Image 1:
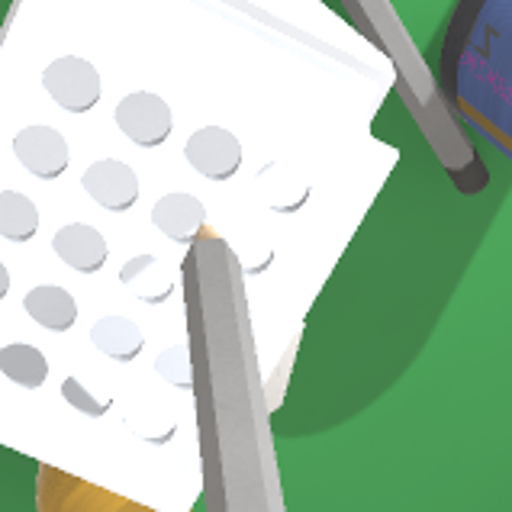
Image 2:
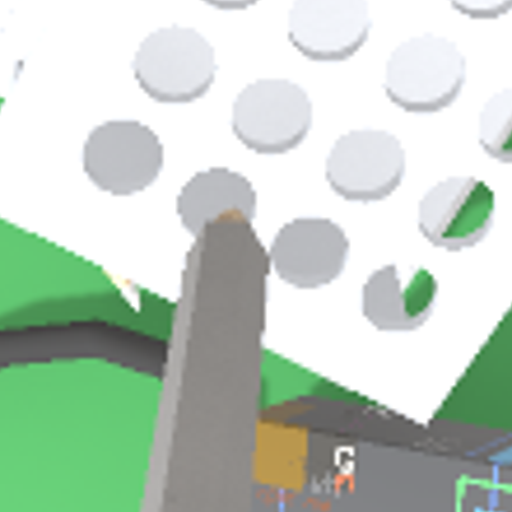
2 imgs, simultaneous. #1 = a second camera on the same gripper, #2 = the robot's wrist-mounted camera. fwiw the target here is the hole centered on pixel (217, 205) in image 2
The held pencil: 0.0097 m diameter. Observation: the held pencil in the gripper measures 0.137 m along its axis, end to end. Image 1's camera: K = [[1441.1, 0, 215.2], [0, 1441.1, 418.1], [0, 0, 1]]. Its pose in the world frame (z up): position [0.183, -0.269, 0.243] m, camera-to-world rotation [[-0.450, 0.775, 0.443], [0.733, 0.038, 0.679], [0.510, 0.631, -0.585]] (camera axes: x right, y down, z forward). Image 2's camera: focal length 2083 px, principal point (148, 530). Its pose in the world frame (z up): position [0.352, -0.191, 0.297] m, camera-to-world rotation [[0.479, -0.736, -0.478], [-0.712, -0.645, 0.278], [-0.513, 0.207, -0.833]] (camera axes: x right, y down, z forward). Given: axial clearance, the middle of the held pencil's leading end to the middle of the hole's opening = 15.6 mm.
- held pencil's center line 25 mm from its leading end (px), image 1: (214, 290)
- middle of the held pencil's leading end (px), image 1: (204, 221)
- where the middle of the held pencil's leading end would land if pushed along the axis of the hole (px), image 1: (206, 189)
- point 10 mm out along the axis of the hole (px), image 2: (219, 239)
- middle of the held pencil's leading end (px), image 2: (233, 208)

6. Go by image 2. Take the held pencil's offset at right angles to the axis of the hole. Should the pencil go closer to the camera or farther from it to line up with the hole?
Farther

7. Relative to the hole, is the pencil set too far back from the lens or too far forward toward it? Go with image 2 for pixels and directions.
Too far forward toward the lens, 6.5 mm.
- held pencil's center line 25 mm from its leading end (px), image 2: (223, 289)

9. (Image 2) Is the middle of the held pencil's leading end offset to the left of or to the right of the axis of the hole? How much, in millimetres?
2.0 mm right
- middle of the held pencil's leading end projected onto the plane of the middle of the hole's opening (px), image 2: (229, 157)
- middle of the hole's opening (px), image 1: (212, 154)
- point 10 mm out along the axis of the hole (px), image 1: (211, 173)
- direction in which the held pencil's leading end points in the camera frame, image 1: [-0.07, -0.54, 0.84]

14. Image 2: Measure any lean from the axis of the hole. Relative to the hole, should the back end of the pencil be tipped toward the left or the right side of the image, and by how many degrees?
Toward the right side, 4.3 degrees

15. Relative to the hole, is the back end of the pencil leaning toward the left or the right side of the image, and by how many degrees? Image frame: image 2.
Toward the left side, 4.3 degrees

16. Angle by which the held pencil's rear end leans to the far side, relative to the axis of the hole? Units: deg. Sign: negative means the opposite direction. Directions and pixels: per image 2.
-4.1

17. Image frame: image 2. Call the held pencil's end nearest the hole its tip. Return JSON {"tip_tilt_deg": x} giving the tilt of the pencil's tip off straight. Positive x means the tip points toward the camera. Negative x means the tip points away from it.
{"tip_tilt_deg": -4.1}

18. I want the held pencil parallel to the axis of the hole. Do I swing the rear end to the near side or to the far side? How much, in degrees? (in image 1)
3.3° to the near side

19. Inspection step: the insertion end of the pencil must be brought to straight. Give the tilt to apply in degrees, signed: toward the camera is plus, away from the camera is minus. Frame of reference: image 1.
-3.3°

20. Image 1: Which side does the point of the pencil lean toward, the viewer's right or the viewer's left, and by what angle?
The viewer's left, 4.9°

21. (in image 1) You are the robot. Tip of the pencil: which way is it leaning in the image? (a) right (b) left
b
